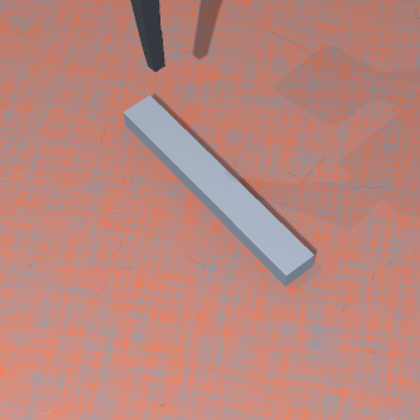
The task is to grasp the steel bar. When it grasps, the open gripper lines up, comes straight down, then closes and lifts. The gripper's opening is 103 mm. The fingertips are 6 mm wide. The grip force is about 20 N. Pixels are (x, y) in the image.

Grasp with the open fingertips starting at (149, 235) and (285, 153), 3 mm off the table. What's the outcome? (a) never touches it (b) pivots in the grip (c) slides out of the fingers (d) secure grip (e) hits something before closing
d
